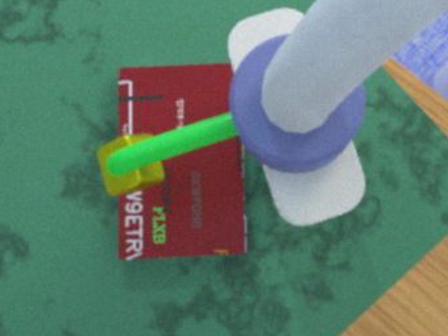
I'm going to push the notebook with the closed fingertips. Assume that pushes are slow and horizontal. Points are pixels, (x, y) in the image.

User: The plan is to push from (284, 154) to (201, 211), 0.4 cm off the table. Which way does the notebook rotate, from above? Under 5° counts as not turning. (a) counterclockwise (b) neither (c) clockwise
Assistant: c
